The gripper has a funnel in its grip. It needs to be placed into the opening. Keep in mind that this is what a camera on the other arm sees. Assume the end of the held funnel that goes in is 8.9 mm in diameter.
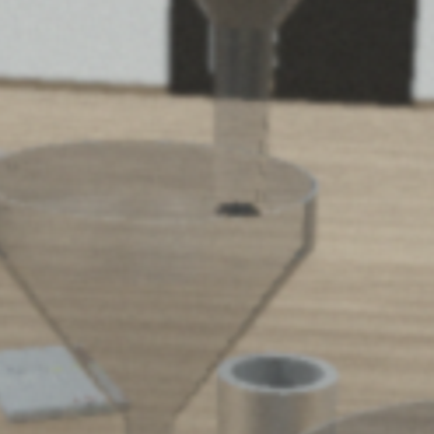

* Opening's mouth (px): [278, 372]
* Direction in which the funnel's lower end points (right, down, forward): [-0.07, 0.94, 0.33]
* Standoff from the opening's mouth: 21.3 mm
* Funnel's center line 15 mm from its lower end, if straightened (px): [240, 107]
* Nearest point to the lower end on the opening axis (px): [282, 227]
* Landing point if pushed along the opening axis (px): [234, 353]
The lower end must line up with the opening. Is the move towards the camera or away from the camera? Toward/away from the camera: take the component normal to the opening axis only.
Towards
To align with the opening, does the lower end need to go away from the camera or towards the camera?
Towards
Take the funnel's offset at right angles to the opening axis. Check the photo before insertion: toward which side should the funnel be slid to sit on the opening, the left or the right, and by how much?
The right, 6.3 mm
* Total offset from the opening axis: 10.0 mm
